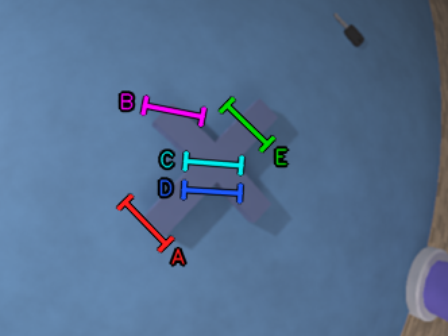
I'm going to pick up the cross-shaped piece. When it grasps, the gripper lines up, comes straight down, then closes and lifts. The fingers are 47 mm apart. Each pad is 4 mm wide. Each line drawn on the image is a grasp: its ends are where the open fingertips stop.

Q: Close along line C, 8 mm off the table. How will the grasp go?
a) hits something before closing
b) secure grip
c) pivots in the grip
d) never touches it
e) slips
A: b
